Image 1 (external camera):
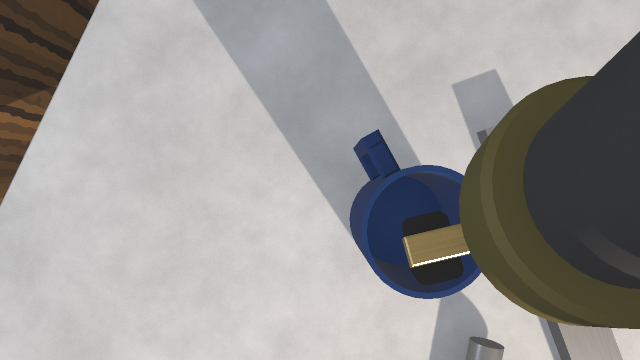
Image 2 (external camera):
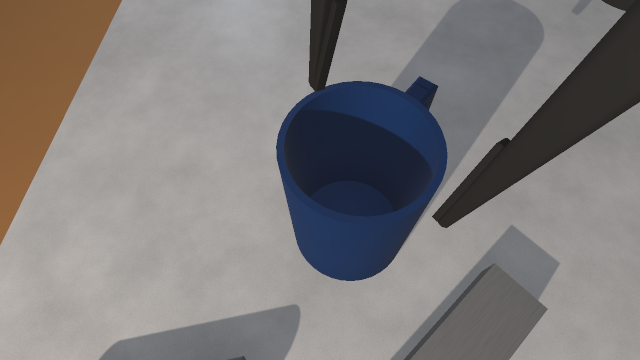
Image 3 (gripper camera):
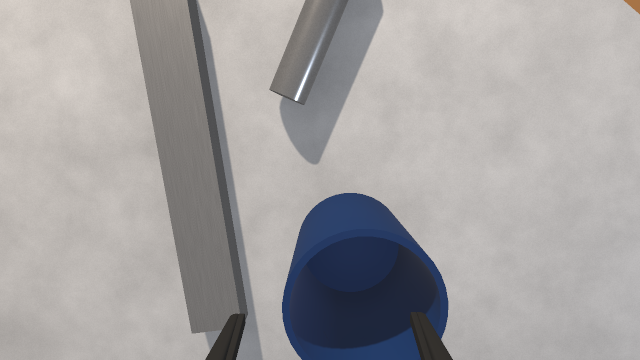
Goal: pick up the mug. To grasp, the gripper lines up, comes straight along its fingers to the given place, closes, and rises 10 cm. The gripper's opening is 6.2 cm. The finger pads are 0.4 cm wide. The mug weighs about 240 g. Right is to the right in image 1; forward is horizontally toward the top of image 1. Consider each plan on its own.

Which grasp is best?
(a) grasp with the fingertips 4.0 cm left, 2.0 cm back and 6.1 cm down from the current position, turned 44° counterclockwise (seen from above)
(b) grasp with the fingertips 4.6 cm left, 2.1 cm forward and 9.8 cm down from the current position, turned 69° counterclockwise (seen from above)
(a)

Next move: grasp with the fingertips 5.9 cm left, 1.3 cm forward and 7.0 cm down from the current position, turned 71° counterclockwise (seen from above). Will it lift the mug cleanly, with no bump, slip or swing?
No.

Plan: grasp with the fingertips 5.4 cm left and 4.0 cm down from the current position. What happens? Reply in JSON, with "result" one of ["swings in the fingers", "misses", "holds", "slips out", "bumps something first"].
{"result": "holds"}
